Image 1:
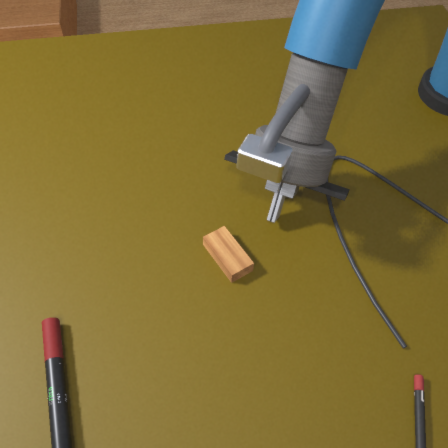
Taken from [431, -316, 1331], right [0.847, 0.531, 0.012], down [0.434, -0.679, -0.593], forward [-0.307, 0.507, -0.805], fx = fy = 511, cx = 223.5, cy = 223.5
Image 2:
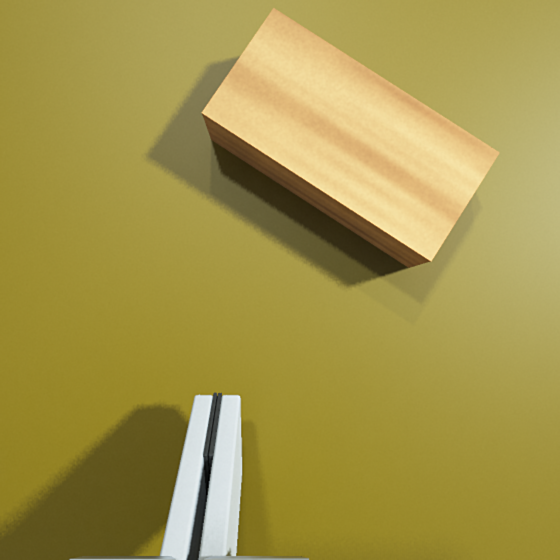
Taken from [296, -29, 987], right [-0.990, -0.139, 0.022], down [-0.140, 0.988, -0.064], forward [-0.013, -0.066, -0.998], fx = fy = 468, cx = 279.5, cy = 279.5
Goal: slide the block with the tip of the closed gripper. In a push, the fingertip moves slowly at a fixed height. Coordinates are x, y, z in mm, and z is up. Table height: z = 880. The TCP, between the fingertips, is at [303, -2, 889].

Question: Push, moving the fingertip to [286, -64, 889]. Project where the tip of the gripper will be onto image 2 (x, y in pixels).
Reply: [338, 153]

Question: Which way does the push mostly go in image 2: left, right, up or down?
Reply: up

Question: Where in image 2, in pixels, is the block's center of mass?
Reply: [345, 145]

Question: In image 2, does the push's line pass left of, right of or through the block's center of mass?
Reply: Through it

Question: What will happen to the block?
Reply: It slides along with almost no turn.
